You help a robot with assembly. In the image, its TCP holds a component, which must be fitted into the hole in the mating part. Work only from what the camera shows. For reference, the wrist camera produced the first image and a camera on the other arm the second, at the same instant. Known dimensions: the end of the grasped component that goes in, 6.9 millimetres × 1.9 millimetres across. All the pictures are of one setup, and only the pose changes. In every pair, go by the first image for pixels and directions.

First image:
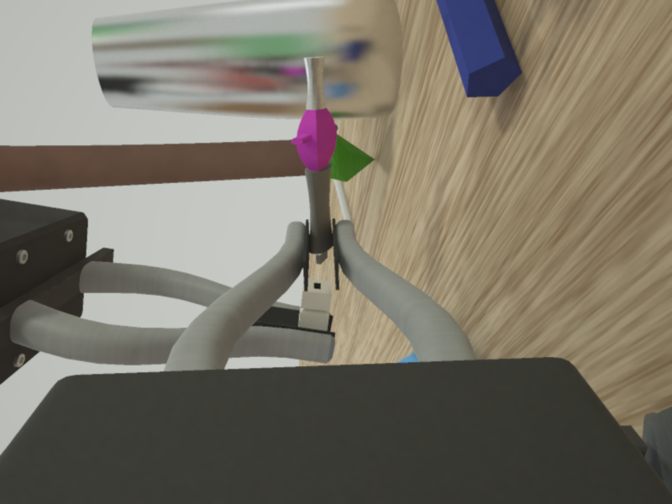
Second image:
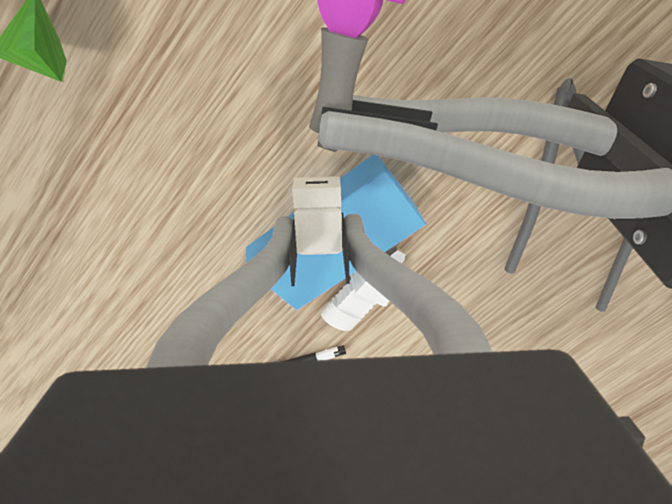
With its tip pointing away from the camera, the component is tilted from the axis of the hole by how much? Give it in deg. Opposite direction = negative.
+10

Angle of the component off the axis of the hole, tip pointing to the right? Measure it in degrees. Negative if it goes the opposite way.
+8

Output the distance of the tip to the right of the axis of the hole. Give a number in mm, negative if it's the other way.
+1
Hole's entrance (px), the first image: (317, 285)
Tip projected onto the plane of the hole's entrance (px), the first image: (318, 289)

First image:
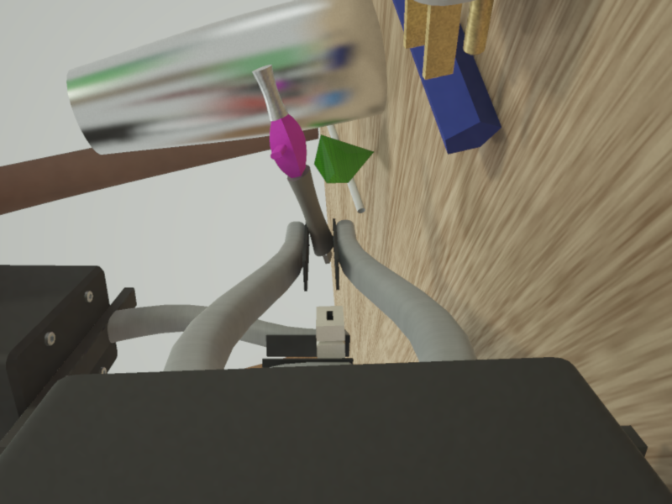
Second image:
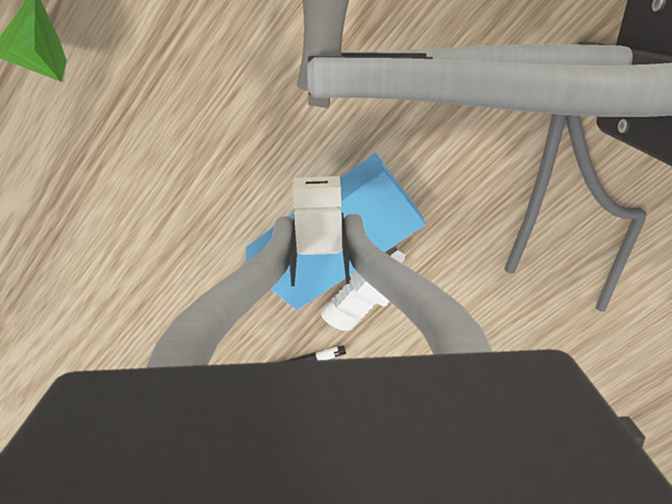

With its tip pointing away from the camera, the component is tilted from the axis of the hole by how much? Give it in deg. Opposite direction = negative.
+6

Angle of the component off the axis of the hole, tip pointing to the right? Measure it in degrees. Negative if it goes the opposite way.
+15

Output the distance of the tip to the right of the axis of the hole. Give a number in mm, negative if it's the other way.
0
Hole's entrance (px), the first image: (329, 315)
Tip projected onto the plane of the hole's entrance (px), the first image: (330, 317)

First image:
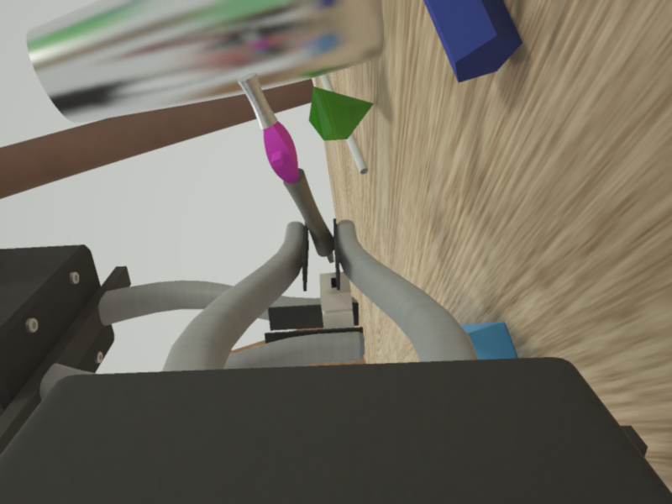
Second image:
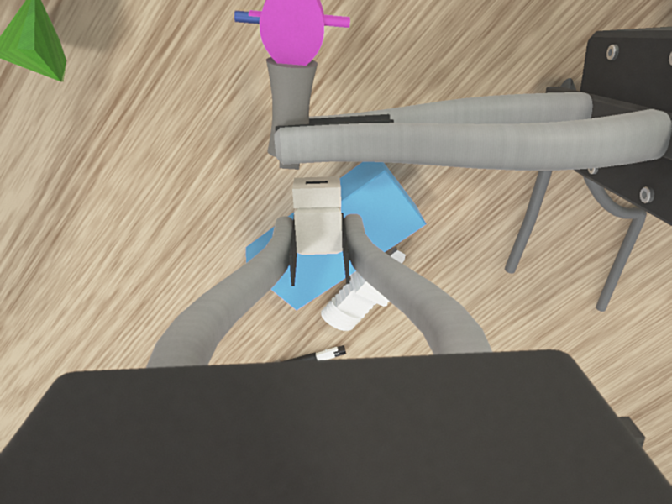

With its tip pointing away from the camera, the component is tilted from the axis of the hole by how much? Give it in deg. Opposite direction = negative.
+6

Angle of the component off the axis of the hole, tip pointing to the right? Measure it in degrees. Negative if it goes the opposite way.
+16

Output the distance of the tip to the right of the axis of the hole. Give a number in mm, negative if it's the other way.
0
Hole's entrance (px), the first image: (334, 282)
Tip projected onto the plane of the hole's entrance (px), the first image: (333, 271)
